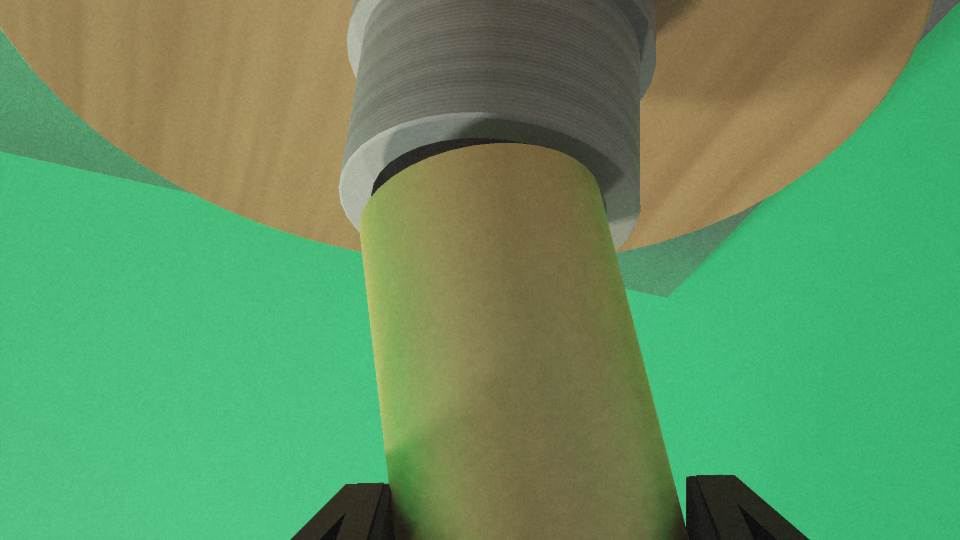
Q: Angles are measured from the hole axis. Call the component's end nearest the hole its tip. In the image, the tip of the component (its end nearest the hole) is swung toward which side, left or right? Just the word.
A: left
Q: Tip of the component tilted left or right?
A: Left
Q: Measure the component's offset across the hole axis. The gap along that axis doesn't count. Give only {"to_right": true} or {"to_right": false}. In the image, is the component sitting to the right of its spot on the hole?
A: {"to_right": false}
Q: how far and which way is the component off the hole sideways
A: 0.8 mm left
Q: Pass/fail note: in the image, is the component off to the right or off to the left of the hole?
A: Off to the left
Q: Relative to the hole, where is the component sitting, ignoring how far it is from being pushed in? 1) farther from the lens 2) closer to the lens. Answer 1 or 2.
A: 2
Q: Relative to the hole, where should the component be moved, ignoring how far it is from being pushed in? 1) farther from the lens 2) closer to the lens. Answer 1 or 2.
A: 1
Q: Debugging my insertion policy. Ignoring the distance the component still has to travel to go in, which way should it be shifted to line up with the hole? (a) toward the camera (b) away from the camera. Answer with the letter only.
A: b
